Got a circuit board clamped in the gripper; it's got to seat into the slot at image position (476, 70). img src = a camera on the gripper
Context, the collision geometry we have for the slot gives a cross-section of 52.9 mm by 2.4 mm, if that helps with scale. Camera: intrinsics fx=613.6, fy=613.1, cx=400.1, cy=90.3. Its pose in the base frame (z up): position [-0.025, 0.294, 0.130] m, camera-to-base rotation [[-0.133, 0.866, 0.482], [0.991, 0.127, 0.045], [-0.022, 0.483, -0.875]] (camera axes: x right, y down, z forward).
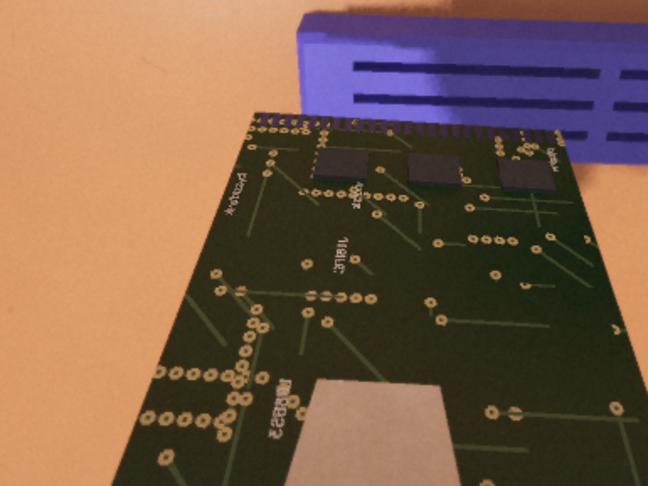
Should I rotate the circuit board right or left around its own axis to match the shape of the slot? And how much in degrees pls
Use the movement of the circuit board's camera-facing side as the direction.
Left, 2°
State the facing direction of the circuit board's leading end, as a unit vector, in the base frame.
[-0.06, -0.01, -1.00]
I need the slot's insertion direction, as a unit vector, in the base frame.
[0.00, 0.00, -1.00]
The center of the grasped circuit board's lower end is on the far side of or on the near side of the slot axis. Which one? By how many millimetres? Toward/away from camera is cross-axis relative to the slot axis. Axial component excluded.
Near side, 5.3 mm
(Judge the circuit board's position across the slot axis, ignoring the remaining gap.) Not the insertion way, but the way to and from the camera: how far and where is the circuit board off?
5.3 mm too close to the camera
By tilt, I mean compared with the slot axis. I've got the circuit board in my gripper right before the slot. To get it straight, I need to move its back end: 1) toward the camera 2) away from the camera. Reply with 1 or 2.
1
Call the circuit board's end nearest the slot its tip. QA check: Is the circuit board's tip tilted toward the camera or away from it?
The tip is tilted 4° toward the camera.
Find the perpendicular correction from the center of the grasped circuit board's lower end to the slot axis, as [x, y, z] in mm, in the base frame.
[1.8, 14.7, 0.0]
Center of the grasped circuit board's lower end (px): [407, 124]
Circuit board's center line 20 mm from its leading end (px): [406, 205]
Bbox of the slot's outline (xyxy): [352, 61, 601, 78]
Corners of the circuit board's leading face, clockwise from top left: [258, 111], [555, 129], [554, 137], [259, 118]
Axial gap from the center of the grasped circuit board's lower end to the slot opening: 28.1 mm
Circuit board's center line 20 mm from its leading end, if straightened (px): [406, 198]
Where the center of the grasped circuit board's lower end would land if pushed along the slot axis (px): [409, 53]
